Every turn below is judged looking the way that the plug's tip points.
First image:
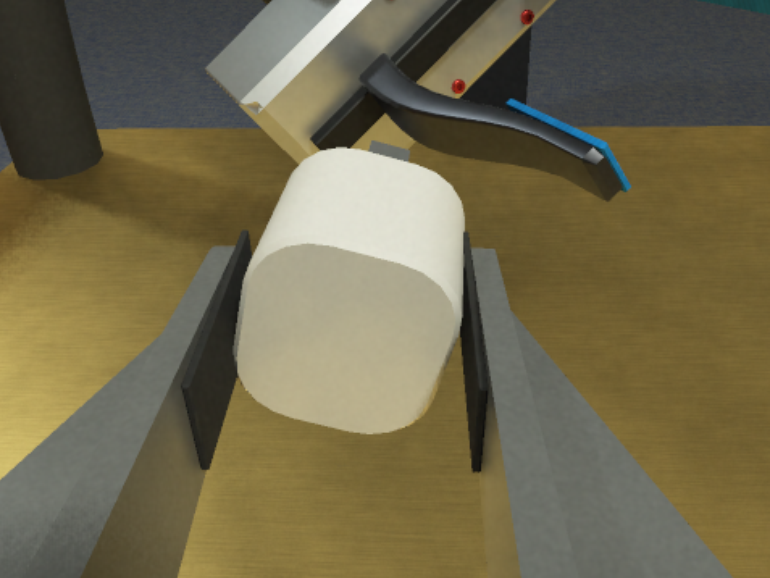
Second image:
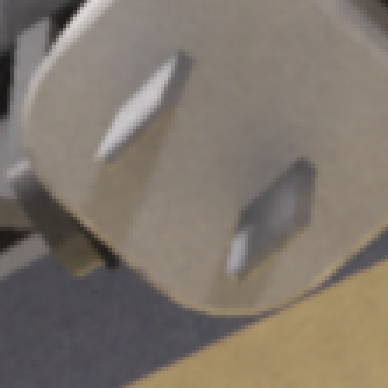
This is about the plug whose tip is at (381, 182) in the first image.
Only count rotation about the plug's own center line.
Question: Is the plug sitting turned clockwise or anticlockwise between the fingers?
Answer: clockwise

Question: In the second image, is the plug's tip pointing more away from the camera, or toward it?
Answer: toward
